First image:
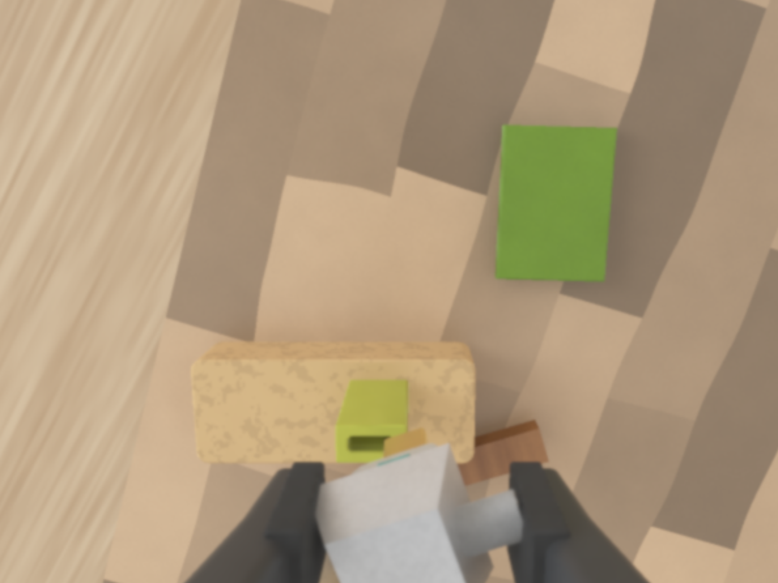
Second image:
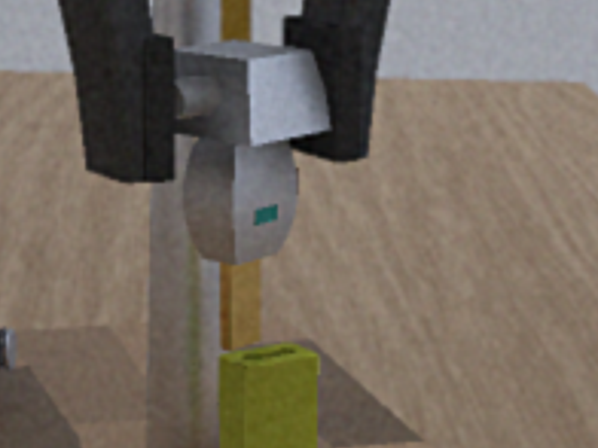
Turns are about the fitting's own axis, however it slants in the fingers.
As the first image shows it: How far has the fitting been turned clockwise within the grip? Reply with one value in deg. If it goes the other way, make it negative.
-19
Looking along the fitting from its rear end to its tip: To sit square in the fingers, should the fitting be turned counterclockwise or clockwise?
clockwise
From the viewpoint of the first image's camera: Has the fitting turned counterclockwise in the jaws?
yes
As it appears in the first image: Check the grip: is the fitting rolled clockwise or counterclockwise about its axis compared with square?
counterclockwise
